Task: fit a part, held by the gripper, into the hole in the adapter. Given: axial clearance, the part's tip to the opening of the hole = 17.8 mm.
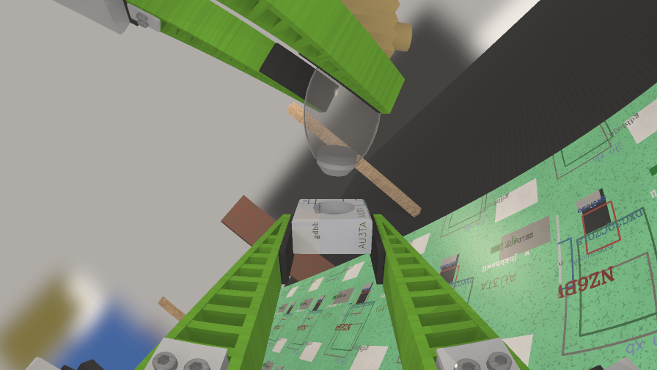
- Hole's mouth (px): (334, 207)
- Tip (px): (335, 171)
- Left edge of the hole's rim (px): (313, 207)
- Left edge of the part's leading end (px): (322, 170)
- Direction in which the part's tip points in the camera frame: [-0.10, 0.91, 0.39]
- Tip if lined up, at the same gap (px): (334, 169)
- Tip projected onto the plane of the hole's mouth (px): (335, 209)
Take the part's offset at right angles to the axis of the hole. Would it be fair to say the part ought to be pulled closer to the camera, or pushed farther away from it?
pushed
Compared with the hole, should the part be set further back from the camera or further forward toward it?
Further back
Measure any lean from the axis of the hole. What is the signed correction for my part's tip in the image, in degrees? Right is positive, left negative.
6°
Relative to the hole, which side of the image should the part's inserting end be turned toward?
Right
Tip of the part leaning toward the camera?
No
